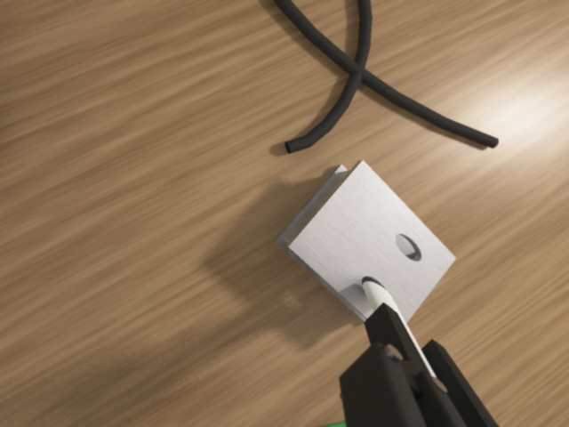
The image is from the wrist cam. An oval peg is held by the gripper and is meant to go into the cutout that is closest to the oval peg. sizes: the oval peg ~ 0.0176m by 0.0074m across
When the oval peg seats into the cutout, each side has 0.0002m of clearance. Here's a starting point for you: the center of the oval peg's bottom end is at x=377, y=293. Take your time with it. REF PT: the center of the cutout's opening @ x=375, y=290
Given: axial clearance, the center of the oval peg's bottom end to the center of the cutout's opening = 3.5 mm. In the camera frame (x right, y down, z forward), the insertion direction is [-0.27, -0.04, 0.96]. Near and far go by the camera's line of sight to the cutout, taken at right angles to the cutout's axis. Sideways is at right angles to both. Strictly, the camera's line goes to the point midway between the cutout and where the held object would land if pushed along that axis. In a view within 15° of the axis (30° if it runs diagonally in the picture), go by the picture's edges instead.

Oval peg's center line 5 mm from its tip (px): x=380, y=298
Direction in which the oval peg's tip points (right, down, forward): [0.00, -0.28, 0.96]
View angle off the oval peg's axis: 31°
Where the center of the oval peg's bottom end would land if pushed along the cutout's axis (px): x=374, y=291
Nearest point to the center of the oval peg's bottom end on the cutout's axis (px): x=379, y=291

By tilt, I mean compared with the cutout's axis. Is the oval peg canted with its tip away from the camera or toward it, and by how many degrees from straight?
Tip away from the camera, 8°

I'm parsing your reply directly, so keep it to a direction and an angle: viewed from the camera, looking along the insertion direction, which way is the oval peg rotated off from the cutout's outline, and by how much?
counterclockwise 6°

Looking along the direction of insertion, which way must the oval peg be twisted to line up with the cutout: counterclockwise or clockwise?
clockwise

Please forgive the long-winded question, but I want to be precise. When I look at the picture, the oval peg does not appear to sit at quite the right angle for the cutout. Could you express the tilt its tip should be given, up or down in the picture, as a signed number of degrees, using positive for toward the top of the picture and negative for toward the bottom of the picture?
-19°
